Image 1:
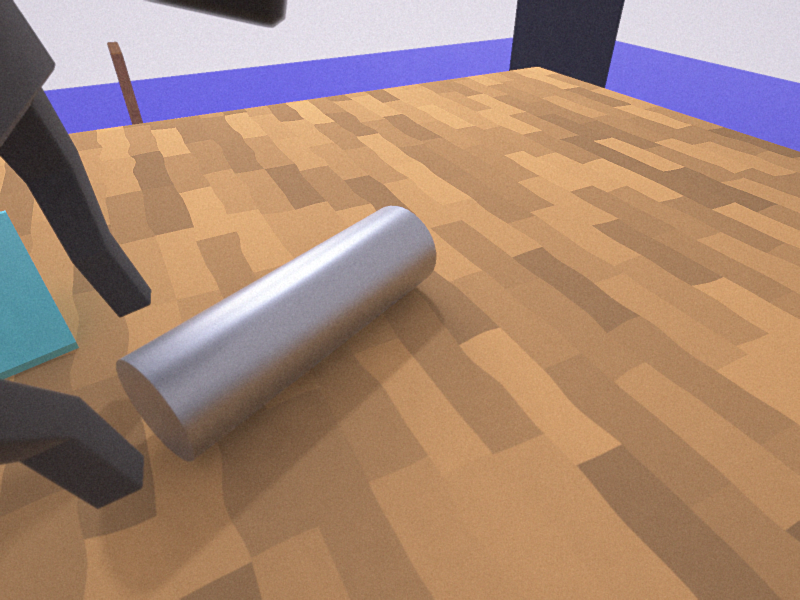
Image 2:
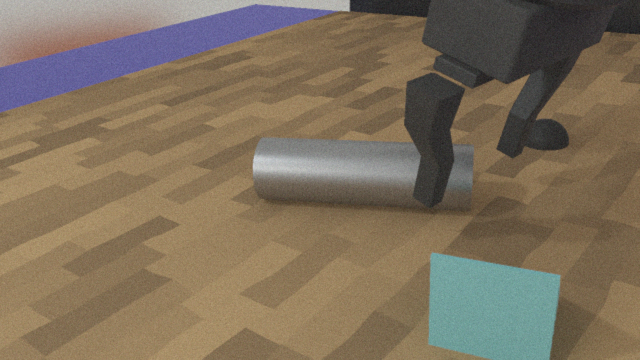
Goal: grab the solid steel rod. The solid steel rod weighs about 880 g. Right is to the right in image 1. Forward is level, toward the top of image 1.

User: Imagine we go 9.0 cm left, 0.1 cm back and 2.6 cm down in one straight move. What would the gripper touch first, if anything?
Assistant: The wedge
